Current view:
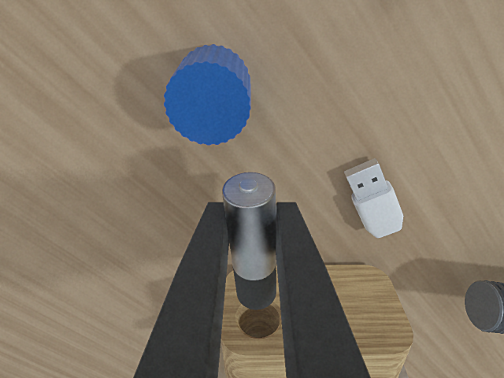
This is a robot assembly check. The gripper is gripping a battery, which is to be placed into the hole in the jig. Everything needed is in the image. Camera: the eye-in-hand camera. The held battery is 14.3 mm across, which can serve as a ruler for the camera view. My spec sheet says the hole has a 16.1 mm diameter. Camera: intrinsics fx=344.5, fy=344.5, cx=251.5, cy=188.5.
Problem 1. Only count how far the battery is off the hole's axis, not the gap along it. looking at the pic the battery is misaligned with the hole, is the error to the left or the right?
to the left
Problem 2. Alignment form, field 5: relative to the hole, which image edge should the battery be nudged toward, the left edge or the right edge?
Right edge
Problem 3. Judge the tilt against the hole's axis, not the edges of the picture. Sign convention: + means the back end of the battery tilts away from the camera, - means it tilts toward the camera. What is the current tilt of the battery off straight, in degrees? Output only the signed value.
-8
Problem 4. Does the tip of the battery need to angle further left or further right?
Further left
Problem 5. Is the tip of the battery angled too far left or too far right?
Too far right
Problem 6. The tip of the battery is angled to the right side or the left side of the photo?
It is angled to the right side.
